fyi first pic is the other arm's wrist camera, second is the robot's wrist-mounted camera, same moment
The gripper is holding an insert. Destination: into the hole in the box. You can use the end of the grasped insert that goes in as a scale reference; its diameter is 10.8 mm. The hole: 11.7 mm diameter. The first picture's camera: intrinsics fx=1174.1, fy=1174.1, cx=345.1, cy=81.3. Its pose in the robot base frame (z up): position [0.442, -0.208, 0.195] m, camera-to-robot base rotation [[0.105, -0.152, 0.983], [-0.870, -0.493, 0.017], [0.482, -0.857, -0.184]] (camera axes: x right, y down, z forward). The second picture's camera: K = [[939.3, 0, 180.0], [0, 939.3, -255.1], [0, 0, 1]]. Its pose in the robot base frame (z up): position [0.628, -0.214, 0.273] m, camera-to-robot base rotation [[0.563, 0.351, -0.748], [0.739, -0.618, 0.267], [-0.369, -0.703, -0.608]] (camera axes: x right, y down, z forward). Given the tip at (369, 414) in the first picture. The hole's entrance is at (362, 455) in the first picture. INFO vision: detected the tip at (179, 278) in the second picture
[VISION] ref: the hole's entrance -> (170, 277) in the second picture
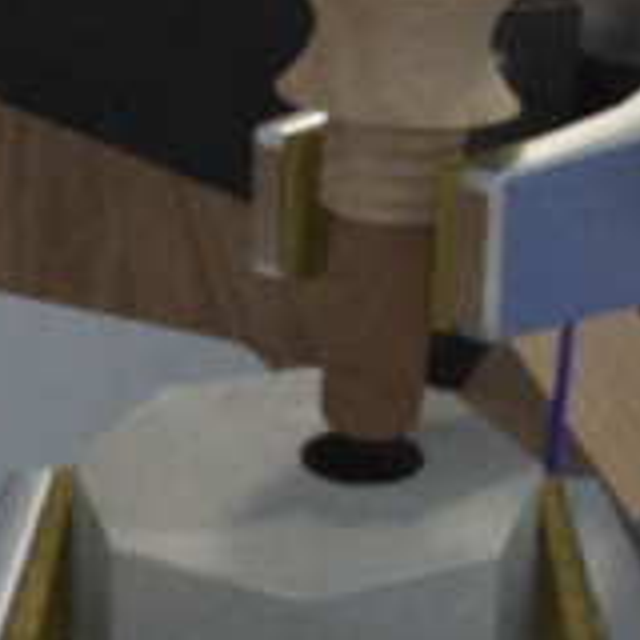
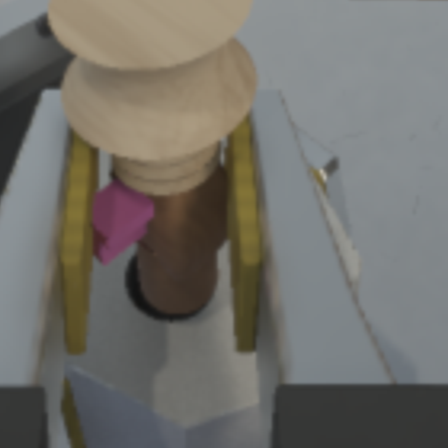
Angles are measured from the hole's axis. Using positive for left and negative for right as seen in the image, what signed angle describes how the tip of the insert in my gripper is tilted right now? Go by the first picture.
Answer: 3°
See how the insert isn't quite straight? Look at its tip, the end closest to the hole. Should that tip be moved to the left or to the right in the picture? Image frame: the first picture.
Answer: Right
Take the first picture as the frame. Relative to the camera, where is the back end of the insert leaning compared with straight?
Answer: Toward the camera
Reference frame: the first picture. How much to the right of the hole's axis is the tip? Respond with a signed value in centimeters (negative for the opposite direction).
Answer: +0.1
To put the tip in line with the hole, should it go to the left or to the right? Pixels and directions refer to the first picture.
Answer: Left
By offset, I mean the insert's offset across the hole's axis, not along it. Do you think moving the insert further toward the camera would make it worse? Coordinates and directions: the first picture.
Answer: No
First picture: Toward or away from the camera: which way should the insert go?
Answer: Toward the camera
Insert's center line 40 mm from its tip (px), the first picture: (401, 40)
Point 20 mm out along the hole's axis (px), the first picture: (367, 268)
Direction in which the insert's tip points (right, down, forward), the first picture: [-0.07, 0.97, 0.23]
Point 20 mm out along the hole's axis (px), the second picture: (172, 175)
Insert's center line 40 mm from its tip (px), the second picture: (155, 46)
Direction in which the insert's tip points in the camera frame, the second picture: [0.07, 0.92, 0.39]
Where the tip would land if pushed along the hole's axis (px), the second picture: (179, 294)
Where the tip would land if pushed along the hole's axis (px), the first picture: (368, 443)
